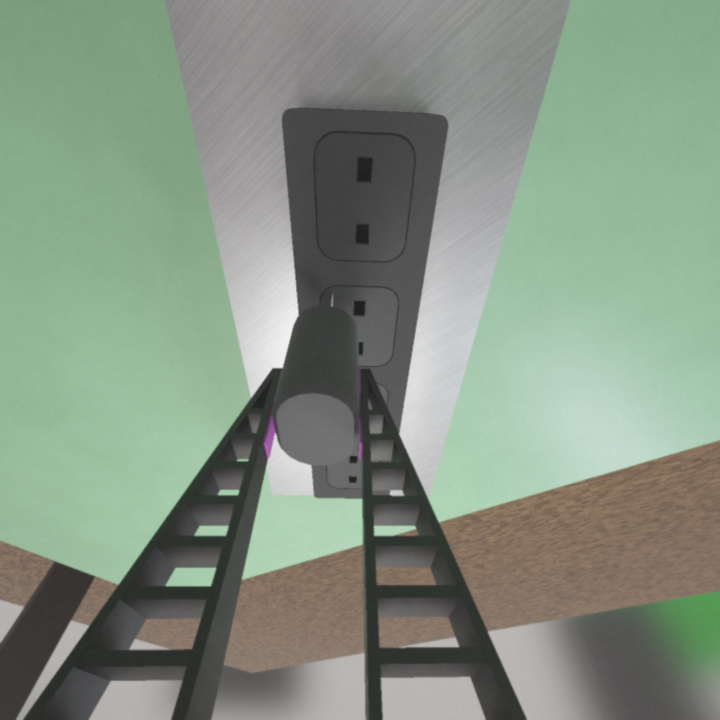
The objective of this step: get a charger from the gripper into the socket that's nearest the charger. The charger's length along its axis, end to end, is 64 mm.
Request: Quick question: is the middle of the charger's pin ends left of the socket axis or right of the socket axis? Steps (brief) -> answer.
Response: Tip at (329, 319), socket at (358, 329)
Gap along the axis ≈ 2.2 mm
Pushed straight in, it lands at (329, 316)
Its miss has a component of 29.7 px left
Scale that way ≈ 2.18 px/mm
Offset = 29.7 / 2.18 = 13.6 mm
So: Left

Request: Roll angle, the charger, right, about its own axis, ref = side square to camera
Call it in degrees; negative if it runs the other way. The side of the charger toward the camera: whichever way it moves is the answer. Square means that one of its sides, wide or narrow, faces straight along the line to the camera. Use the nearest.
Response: -7

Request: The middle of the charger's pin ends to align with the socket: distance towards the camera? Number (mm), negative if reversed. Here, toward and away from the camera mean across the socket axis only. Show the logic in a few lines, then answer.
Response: Tip at (329, 319), socket at (358, 329)
Gap along the axis ≈ 2.2 mm
Pushed straight in, it lands at (329, 316)
Its miss has a component of 10.9 px towards the camera
Scale that way ≈ 1.88 px/mm
Offset = 10.9 / 1.88 = 5.8 mm
So: -5.8

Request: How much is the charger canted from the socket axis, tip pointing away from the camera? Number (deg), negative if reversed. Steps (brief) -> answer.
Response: Tip at (329, 319)
50 mm back along its center line: (320, 400)
If it were straight, that would be at (318, 396)
The difference has a component of 4.4 px away from the camera
At about 2.19 px/mm, that's 4.4 / 2.19 = 2.0 mm
Its tail end leans asin(2.0 / 50) = 2° that way, so its tip points towards the camera
So: -2

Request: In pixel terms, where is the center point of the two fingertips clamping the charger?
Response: (322, 376)

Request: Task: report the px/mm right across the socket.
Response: 2.1

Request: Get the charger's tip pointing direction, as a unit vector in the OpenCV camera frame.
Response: [-0.01, -0.64, 0.77]

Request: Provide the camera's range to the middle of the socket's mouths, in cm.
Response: 15.8 cm

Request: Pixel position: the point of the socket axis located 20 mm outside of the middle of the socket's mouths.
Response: (358, 355)
